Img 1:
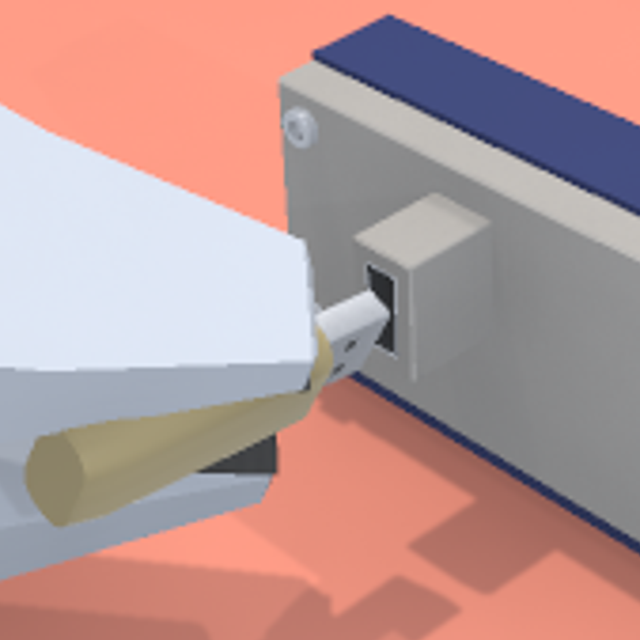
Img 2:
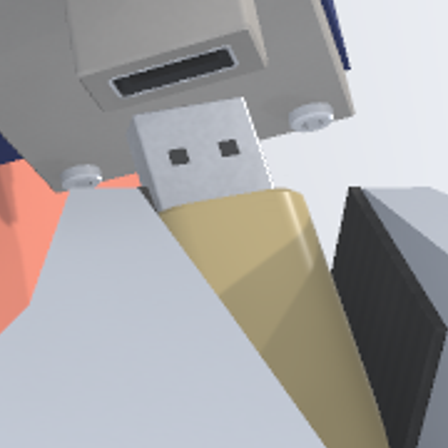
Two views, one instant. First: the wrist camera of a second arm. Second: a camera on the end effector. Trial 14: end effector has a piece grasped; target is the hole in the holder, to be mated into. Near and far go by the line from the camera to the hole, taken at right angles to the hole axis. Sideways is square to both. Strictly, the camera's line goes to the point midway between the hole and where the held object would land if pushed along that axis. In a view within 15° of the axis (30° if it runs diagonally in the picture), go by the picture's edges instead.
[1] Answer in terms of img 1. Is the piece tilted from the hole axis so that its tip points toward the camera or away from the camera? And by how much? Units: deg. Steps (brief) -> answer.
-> If it were straight, the piece would be seen about 57° from end-on
It's seen about 53° from end-on
Its rear end leans 57 - 53 = 4° toward the camera, so its tip points away from the camera
Answer: 4° away
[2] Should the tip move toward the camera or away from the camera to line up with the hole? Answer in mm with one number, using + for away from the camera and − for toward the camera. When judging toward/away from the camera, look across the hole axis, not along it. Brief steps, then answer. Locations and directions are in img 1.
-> Img 1: tip at (365, 329), hole at (382, 310)
Img 2: tip at (183, 114), hole at (173, 72)
Let g be the gap along the axis, d the offset away from img 1's camera, and s the offset downward in img 1
s ≈ 1.0 mm
In img 1 it looks 3.0 mm out along the axis: 0.83 g + 0.56 d = 3.0
In img 2 it looks 4.5 mm out along the axis: 0.9 g - 0.27 d + 0.35 s = 4.5
Solving: g = 4.3 mm, d = -1.0 mm
Answer: 1.0
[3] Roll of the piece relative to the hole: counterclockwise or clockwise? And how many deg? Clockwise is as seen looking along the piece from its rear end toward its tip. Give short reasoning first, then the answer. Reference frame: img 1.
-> Across its tip, its midline runs from (354, 316) to (376, 342)
Matched to the hole, that would run from (353, 322) to (378, 336)
So it's rolled about 25° clockwise
Answer: 25° clockwise
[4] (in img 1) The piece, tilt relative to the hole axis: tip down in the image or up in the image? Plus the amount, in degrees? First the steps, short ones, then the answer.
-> Tip at (365, 329)
50 mm back along its center line: (54, 475)
If it were straight, that would be at (56, 508)
The difference has a component of 29.1 px up in the image
At about 8.64 px/mm, that's 29.1 / 8.64 = 3.4 mm
Its rear end leans asin(3.4 / 50) = 4° that way, so its tip points down in the image
Answer: 4° down
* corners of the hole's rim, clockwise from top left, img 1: (367, 264), (393, 278), (396, 356), (371, 341)
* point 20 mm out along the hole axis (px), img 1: (266, 377)
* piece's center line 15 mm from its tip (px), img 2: (225, 243)
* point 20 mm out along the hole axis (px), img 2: (209, 249)
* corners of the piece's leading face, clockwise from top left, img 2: (131, 113), (244, 94), (233, 115), (124, 134)
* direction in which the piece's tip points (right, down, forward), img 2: [-0.19, -0.89, 0.41]
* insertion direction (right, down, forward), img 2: [-0.10, -0.92, 0.38]
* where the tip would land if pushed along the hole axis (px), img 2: (176, 78)
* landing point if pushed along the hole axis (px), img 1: (390, 315)
